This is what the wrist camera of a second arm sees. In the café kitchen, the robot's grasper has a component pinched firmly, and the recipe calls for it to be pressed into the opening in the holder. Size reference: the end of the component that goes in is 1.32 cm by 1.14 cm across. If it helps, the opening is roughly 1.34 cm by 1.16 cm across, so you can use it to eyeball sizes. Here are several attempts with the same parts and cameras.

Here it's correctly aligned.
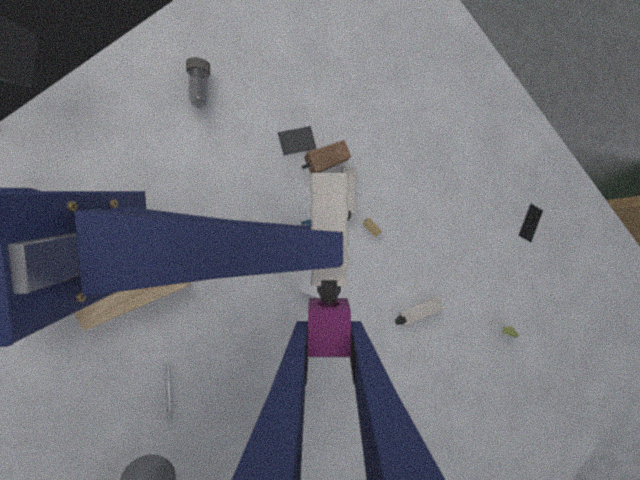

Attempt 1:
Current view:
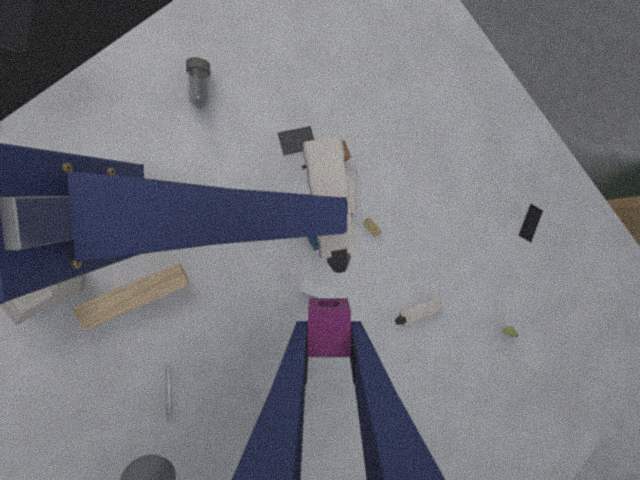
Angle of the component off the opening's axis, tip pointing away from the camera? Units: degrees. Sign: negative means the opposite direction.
5.5

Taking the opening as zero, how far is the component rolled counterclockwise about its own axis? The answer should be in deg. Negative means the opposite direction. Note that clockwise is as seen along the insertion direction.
10.0
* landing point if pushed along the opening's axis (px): (340, 303)
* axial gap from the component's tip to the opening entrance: 18.2 mm

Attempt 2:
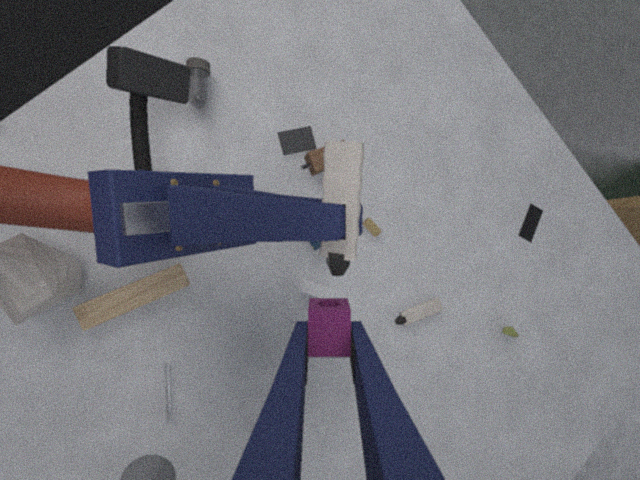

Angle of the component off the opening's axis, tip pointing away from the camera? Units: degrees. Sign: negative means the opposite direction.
5.5

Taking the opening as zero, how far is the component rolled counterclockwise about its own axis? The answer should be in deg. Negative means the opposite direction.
-19.7
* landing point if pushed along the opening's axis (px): (336, 304)
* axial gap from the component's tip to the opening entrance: 16.4 mm

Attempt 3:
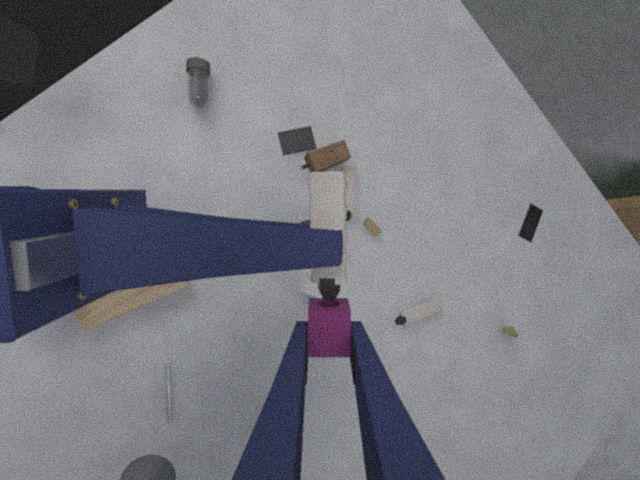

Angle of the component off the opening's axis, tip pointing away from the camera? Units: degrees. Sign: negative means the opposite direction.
0.9

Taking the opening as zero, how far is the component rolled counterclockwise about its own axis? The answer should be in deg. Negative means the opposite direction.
-18.2
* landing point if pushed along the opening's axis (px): (329, 302)
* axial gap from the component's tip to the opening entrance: 1.9 mm

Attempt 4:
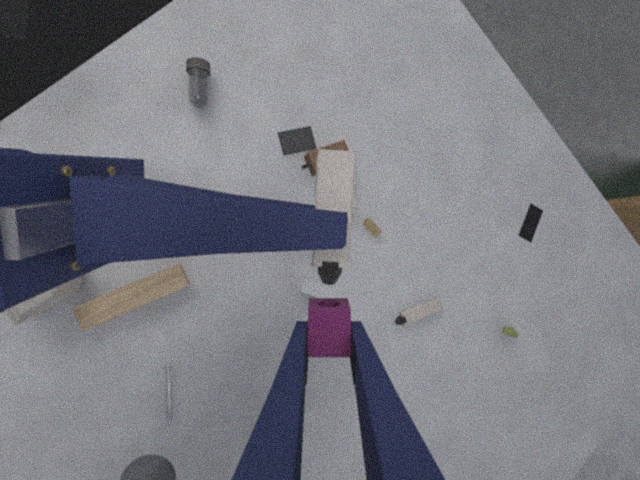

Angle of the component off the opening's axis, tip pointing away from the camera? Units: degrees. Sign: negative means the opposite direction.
3.4

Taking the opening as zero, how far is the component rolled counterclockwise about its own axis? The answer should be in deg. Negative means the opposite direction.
0.0
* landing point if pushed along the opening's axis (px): (328, 304)
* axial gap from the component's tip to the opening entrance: 12.1 mm

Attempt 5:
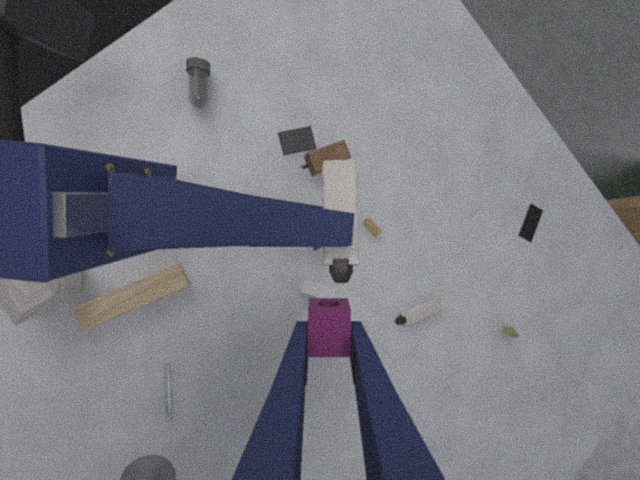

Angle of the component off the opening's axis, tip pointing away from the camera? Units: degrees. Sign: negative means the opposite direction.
-17.2

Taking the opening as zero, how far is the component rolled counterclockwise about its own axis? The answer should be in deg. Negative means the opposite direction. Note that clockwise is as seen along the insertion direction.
-5.0
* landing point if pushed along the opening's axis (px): (341, 303)
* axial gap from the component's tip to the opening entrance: 11.4 mm
